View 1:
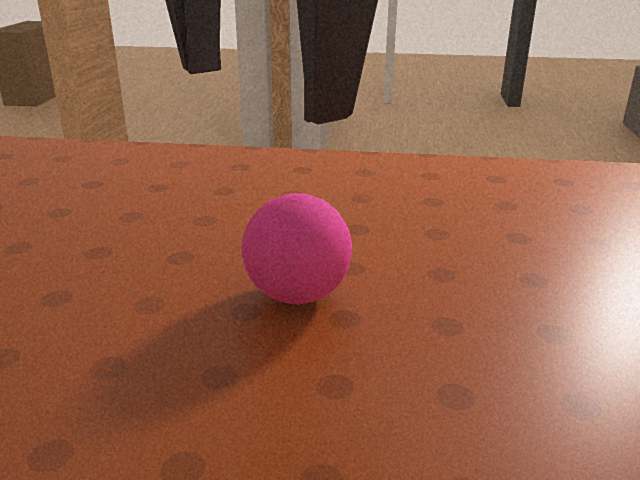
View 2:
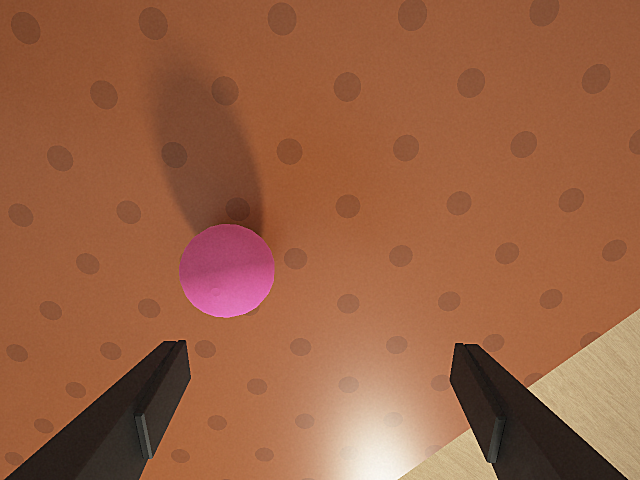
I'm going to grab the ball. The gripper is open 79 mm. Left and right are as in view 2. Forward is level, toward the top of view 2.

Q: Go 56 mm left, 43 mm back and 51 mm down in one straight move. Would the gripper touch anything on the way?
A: No.
